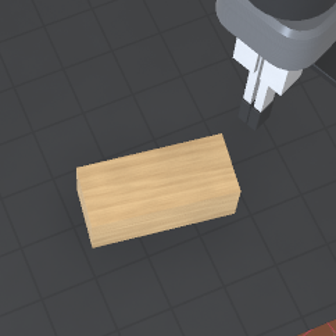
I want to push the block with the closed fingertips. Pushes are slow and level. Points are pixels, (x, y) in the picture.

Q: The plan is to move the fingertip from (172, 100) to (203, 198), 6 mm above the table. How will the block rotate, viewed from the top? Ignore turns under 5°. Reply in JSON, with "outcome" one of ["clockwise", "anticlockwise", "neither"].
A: {"outcome": "clockwise"}
